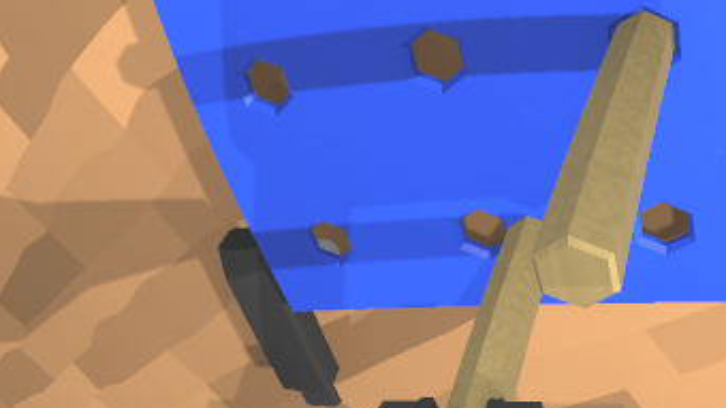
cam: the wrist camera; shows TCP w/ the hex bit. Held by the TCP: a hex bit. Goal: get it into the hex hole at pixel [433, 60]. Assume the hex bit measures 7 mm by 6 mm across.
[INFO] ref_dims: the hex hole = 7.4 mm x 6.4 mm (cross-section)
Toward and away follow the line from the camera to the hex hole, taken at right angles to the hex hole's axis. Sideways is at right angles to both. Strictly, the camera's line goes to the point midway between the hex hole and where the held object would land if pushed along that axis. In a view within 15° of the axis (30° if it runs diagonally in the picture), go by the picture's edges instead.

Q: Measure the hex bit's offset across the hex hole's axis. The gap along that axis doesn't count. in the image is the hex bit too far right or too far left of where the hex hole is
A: too far right
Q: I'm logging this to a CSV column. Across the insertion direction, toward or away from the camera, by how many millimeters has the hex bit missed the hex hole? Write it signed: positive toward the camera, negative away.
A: -17
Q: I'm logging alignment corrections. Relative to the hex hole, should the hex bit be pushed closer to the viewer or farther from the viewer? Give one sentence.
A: It should be pushed closer to the viewer.
